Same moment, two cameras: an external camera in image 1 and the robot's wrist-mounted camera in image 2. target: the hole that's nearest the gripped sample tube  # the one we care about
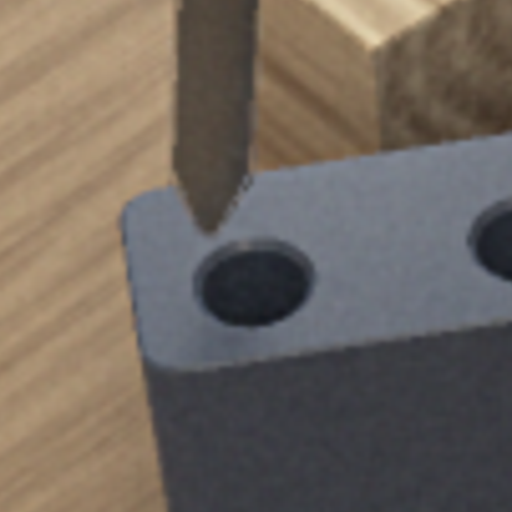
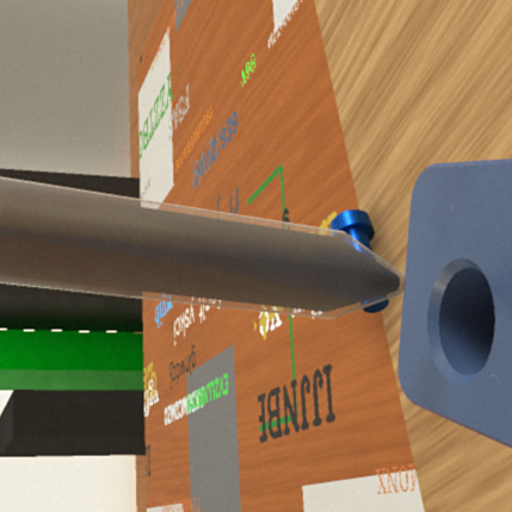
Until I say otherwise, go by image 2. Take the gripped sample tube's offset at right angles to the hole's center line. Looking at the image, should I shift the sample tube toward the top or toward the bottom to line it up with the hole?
Shift it toward the bottom of the image.
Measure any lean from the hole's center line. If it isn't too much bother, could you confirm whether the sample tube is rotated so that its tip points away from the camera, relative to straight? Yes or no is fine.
Yes
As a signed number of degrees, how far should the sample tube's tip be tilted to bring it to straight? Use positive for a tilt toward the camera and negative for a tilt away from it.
+9°
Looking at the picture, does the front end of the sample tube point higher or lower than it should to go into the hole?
lower
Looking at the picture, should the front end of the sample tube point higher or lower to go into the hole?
higher
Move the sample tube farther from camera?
No
